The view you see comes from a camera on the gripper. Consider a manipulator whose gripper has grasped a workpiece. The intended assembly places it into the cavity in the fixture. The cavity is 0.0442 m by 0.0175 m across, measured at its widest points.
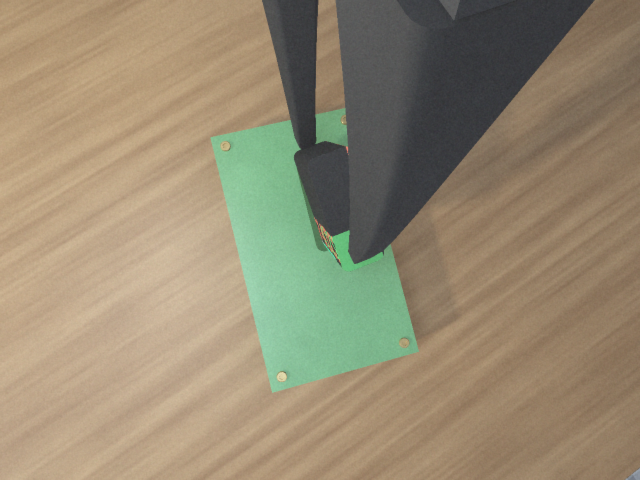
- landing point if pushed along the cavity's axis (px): [325, 199]
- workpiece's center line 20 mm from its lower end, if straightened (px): [333, 185]
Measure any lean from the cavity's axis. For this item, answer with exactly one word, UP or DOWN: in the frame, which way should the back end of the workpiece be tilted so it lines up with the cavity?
UP
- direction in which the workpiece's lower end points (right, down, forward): [-0.19, -0.25, 0.95]
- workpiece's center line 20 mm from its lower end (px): [338, 204]
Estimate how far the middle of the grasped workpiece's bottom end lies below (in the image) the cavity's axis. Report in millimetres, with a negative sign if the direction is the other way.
0.1
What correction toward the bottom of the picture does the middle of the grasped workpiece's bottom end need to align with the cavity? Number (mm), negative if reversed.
-0.1
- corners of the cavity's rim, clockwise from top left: [293, 155], [331, 147], [356, 243], [318, 253]
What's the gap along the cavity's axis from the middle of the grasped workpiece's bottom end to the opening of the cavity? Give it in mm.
Hard to tell from nearly end-on: roughly 4 to 26 mm. A look from the side would settle it.
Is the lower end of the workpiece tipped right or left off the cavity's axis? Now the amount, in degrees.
6° left
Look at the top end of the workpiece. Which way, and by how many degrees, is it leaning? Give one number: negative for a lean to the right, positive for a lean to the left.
-6°
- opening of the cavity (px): [325, 199]
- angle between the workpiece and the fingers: 40°
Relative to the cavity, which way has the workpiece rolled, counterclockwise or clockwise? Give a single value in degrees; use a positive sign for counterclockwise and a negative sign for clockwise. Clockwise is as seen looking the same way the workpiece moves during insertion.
7
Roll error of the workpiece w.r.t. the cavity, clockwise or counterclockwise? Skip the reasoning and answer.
counterclockwise
